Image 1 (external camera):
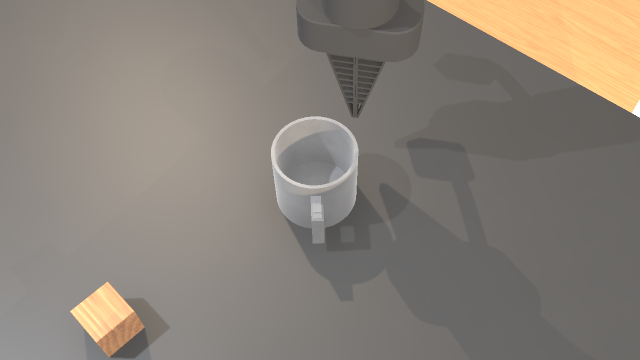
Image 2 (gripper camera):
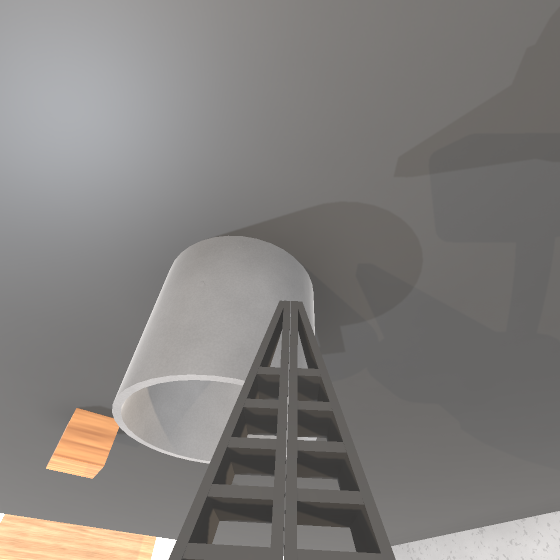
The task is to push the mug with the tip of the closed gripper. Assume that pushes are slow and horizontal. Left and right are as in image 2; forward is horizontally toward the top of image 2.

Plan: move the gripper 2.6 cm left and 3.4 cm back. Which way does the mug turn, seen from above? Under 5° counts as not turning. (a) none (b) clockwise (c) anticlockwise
c
